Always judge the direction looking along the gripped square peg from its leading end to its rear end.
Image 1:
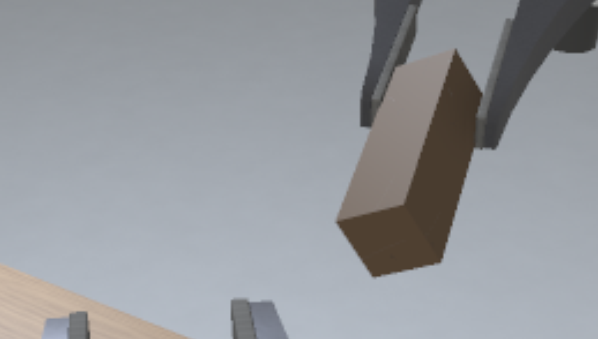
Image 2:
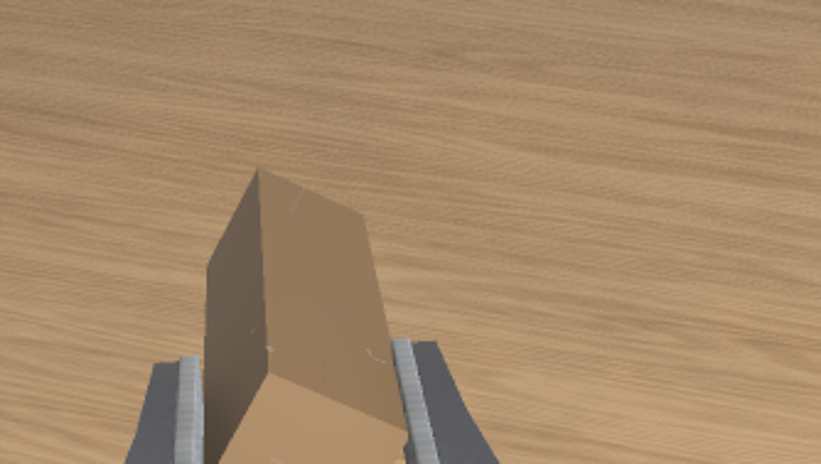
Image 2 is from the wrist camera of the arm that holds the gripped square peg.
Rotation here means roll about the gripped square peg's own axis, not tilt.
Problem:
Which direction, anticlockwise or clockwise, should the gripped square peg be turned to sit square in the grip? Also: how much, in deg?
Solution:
clockwise, 31 deg
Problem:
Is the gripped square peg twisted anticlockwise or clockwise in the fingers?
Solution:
anticlockwise
